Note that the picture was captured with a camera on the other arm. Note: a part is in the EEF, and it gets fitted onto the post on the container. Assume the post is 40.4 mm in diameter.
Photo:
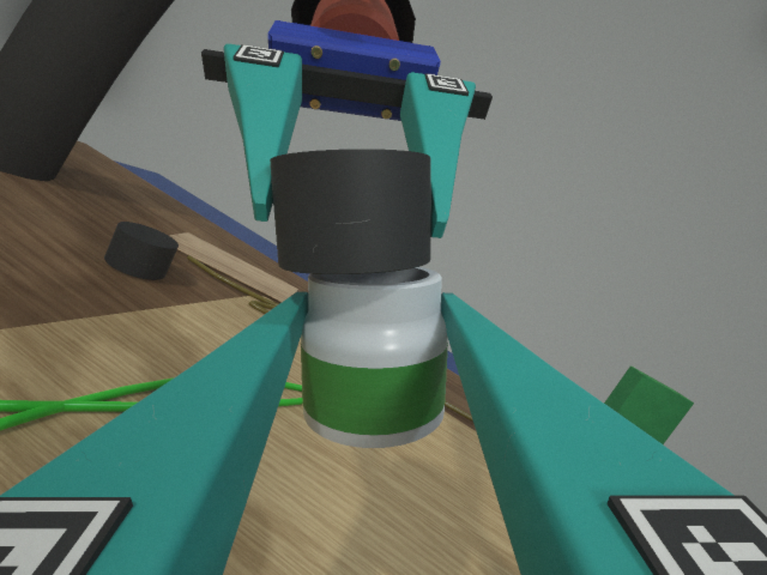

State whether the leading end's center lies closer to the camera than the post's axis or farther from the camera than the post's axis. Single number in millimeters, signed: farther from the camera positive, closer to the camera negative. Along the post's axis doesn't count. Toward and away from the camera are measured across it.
-2
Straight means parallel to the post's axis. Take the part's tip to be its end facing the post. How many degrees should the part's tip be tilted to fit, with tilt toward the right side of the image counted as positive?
-2°
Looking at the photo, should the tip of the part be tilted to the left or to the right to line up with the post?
To the left.
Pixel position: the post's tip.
(375,272)
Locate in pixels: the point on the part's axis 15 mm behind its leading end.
(353,210)
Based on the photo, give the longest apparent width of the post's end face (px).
128
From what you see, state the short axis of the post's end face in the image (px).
23
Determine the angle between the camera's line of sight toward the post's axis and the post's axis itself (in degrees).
80
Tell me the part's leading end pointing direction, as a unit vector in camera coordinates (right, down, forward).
[0.03, 0.98, 0.20]
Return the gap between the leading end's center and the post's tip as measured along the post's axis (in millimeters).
4
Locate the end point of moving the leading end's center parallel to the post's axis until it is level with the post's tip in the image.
(355,274)
